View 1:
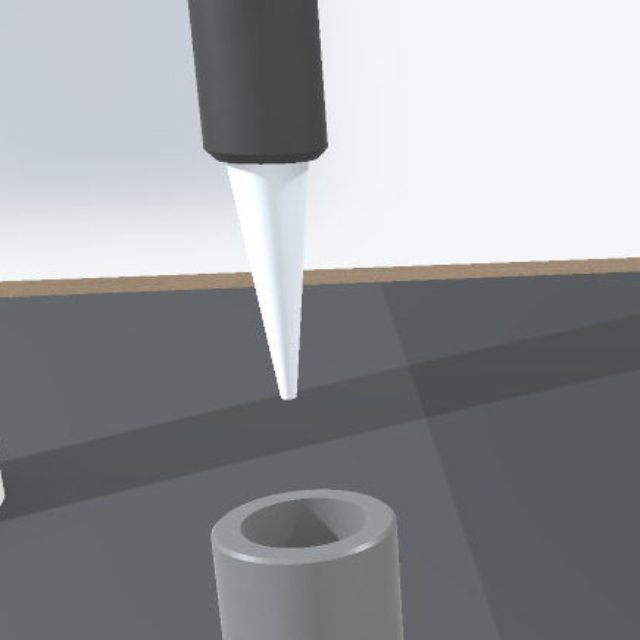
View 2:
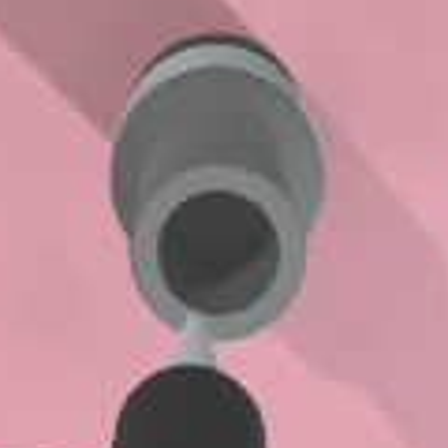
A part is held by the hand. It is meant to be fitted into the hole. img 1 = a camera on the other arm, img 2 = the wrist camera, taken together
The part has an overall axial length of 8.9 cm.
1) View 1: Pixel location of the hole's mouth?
(305, 521)
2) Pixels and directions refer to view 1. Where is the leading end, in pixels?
(288, 397)
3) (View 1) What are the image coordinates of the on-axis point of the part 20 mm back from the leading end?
(271, 201)
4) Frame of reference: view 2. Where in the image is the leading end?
(195, 321)
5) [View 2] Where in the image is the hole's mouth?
(218, 252)
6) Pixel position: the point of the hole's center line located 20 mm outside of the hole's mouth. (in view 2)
(219, 320)
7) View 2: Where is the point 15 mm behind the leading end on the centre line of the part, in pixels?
(192, 386)
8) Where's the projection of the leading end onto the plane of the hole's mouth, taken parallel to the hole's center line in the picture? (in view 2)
(196, 279)
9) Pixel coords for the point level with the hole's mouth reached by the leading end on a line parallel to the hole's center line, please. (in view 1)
(298, 509)
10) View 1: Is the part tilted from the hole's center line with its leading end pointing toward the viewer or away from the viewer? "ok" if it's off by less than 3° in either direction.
ok
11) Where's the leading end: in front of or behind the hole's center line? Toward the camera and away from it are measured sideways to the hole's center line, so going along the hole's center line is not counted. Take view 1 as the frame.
Behind
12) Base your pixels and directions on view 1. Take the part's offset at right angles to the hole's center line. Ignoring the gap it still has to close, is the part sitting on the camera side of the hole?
No
